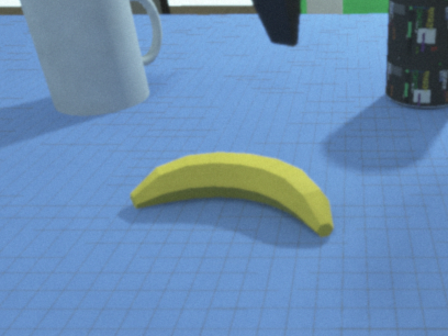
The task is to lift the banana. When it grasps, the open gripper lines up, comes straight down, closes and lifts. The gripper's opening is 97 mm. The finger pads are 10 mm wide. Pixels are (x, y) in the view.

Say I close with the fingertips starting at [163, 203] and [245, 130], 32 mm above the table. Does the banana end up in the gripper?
No.
